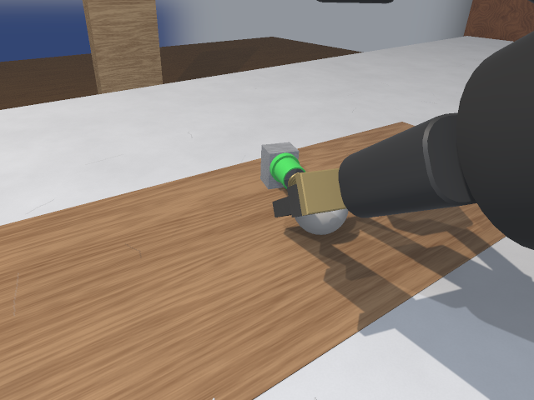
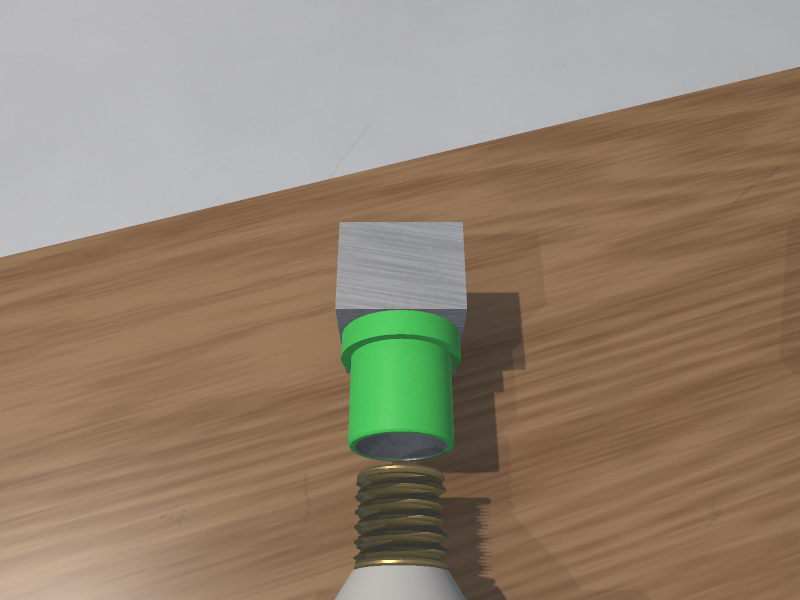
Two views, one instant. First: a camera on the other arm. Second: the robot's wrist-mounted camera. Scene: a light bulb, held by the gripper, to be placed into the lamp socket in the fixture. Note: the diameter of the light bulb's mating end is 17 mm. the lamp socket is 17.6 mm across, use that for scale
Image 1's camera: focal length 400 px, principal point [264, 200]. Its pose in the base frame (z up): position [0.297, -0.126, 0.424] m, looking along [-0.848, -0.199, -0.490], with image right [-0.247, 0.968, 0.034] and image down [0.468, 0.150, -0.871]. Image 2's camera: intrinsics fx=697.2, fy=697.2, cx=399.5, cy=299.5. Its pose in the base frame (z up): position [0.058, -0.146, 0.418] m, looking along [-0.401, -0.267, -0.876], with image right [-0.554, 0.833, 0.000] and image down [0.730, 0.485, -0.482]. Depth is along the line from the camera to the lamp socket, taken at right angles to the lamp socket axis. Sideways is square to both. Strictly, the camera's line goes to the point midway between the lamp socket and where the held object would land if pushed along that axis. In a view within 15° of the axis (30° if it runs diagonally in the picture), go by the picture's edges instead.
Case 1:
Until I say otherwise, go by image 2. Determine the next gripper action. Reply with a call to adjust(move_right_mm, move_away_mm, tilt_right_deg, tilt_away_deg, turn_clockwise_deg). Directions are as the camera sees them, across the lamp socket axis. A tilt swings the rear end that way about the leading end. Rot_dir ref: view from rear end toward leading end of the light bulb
adjust(0.0, 0.1, 0, 0, 0)
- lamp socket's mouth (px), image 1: [294, 179]
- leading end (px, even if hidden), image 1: [297, 181]
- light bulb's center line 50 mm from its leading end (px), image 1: [327, 215]
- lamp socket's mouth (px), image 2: [401, 447]
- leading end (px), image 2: [401, 475]
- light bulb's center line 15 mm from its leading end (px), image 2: [400, 560]
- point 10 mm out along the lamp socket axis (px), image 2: [401, 501]
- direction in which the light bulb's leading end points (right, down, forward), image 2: [0.01, -0.88, 0.48]
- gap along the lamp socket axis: 5.3 mm
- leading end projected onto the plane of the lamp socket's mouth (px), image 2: [401, 447]
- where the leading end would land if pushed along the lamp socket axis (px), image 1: [294, 178]
